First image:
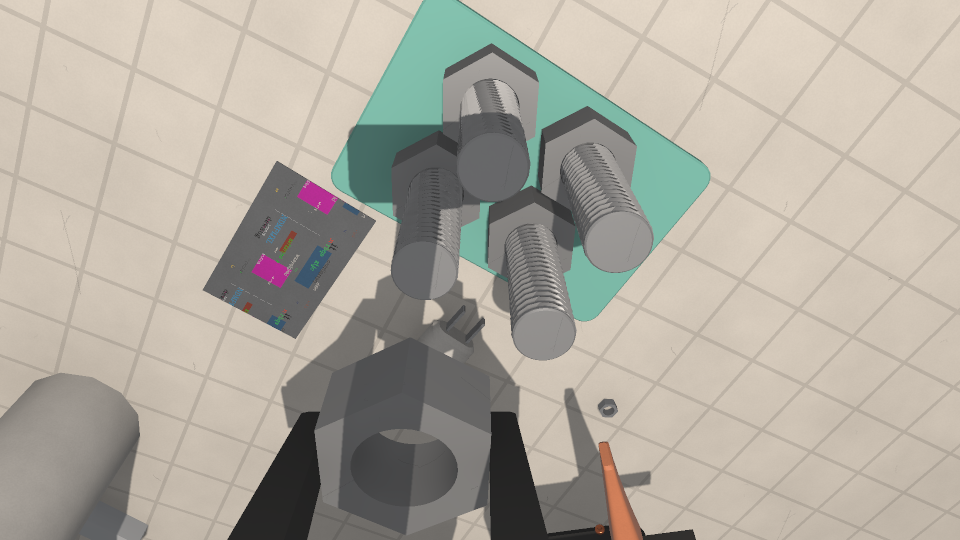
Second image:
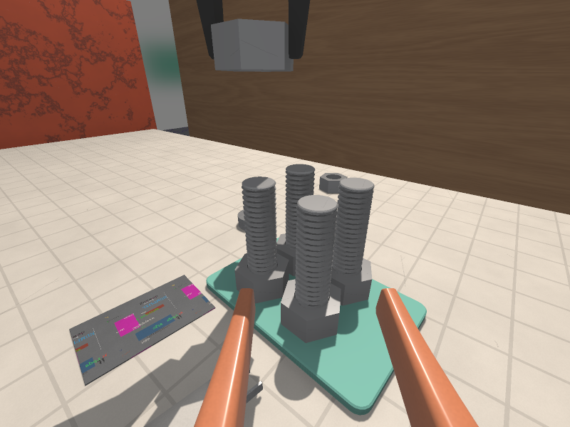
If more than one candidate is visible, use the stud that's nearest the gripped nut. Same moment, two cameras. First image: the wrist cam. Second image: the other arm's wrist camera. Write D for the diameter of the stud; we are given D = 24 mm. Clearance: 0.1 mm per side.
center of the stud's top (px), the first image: (424, 272)
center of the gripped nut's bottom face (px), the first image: (412, 408)
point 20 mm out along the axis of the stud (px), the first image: (419, 303)
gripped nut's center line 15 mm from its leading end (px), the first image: (406, 451)
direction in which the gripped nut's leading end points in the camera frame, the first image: [0.00, -0.49, 0.87]
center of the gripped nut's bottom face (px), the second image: (255, 70)
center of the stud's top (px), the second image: (258, 181)
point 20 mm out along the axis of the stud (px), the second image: (257, 152)
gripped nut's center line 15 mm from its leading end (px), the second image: (254, 39)
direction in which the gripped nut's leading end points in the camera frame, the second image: [-0.01, 0.89, 0.45]
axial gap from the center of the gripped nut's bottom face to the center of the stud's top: 66.8 mm
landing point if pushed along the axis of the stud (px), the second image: (260, 182)
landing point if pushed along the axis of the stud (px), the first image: (429, 277)

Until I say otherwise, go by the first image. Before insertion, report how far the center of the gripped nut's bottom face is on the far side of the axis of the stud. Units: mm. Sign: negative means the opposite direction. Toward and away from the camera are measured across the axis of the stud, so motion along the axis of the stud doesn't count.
1.7

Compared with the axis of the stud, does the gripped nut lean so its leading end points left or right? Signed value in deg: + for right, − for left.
0

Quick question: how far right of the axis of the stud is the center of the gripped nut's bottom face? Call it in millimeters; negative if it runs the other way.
2.2

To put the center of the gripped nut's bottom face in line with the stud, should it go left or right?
left
